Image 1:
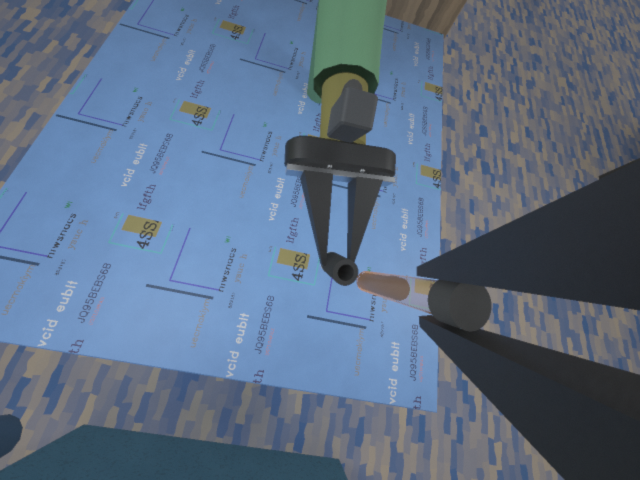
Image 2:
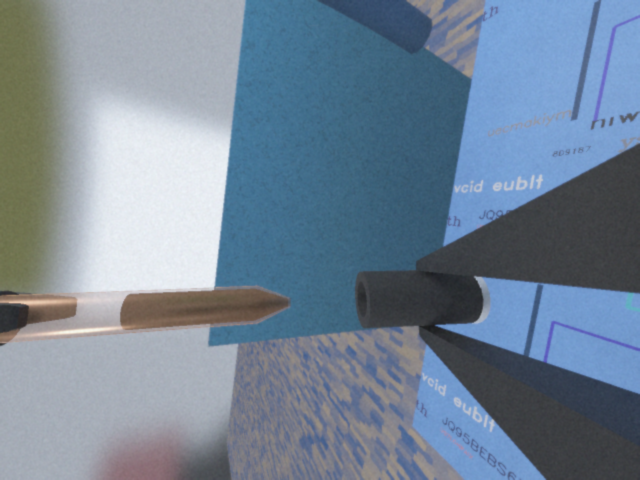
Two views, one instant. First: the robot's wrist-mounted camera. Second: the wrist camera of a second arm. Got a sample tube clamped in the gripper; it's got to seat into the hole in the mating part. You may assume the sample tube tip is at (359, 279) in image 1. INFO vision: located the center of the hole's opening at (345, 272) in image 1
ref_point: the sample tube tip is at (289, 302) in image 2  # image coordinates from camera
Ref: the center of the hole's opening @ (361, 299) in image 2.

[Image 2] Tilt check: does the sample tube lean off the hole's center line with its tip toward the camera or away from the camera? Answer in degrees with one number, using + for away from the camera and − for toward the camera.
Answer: 9
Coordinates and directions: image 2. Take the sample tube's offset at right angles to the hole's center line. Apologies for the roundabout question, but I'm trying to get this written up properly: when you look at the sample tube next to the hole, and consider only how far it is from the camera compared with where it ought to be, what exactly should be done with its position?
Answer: Move it farther from the camera
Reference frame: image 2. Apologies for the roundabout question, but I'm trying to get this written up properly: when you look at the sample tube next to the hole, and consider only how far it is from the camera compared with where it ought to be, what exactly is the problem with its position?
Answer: It's too close to the camera
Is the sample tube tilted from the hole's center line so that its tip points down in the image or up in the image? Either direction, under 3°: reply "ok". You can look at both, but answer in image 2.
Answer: ok
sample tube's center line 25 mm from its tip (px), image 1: (372, 282)
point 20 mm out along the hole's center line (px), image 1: (353, 277)
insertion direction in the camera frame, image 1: [-0.22, -0.09, 0.97]
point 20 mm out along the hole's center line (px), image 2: (317, 300)
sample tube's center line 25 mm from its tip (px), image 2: (228, 305)
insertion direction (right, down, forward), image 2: [0.99, -0.01, 0.10]
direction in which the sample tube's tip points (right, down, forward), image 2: [0.97, 0.01, 0.26]
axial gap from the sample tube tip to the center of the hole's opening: 32.0 mm
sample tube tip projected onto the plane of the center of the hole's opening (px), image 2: (362, 299)
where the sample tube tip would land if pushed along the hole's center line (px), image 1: (346, 270)
